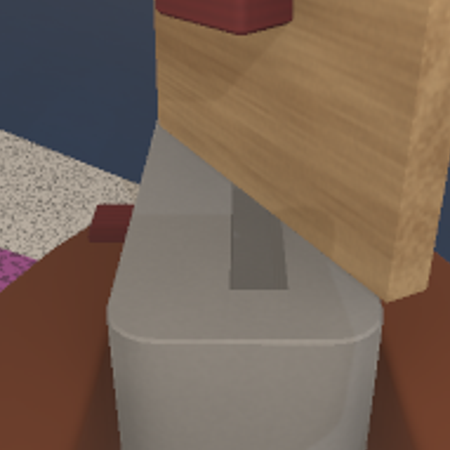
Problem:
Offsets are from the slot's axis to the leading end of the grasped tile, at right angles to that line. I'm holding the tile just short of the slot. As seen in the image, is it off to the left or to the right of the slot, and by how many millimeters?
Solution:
To the right, 1.4 mm

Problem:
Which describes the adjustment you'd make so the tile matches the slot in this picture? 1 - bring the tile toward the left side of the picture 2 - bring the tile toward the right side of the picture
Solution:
1

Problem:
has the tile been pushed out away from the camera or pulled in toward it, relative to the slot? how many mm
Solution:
pulled in toward the camera, 7.1 mm

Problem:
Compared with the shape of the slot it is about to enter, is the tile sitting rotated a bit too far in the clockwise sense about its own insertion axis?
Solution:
No

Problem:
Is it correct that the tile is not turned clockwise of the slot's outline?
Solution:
Yes
